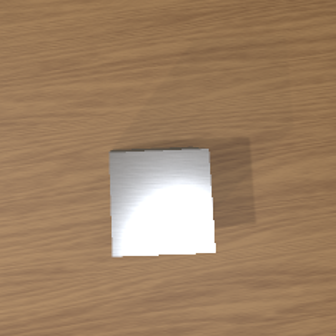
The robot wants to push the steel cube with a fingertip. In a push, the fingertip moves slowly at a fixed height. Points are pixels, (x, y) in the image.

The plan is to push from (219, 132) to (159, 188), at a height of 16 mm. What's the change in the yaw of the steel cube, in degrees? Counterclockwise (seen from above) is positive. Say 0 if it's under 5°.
12
